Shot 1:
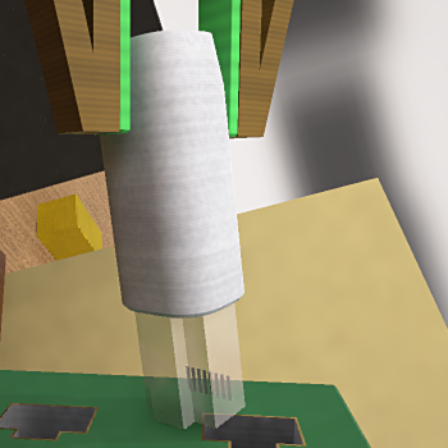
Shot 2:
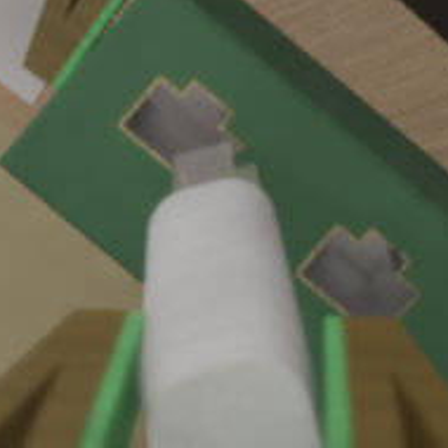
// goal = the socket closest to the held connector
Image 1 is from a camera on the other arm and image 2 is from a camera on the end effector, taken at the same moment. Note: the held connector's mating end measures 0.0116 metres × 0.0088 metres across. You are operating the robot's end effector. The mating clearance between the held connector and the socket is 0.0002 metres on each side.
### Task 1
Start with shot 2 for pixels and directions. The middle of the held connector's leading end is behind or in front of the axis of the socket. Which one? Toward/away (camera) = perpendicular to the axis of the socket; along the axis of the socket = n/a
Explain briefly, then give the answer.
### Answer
Shot 2: leading end at (213, 195), socket at (180, 135)
Shot 1: leading end at (195, 408), socket at (251, 428)
Let g be the gap along the axis, d the offset away from shot 2's camera, and s the offset to the right in shot 2
s ≈ 5.7 mm
In shot 2 it looks 4.8 mm out along the axis: 0.3 g + 0.95 d - 0.07 s = 4.8
In shot 1 it looks 2.0 mm out along the axis: 0.9 g + 0.39 d - 0.2 s = 2.0
Solving: g = 1.3 mm, d = 5.1 mm
Answer: behind

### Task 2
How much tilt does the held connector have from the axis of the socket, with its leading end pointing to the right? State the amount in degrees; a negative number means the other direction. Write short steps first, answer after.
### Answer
Leading end at (213, 195)
30 mm back along its center line: (225, 327)
If it were straight, that would be at (183, 314)
The difference has a component of 44.8 px to the right
At about 11.54 px/mm, that's 44.8 / 11.54 = 3.9 mm
Its back end leans asin(3.9 / 30) = 7° that way, so its leading end points to the left
Answer: -7

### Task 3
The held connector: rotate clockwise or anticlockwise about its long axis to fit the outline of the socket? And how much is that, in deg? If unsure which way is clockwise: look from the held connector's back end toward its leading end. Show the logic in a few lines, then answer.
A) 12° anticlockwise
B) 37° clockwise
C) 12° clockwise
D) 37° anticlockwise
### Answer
Across its leading end, its midline runs from (176, 205) to (250, 185)
Matched to the socket, that would run from (188, 224) to (237, 165)
So it's rolled about 37° clockwise
Answer: D

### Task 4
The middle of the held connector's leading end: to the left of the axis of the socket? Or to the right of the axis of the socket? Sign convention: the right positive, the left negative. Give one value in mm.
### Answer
5.7
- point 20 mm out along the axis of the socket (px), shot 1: (255, 276)
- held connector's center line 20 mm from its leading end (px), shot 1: (178, 263)
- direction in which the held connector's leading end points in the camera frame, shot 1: [0.12, 0.98, 0.15]
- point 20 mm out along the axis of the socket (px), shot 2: (156, 194)
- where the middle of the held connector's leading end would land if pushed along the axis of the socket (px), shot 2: (214, 191)
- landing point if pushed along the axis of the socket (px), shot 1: (195, 416)

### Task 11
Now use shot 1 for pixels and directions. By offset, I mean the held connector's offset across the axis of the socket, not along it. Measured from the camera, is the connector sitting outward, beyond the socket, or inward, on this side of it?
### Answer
Outward
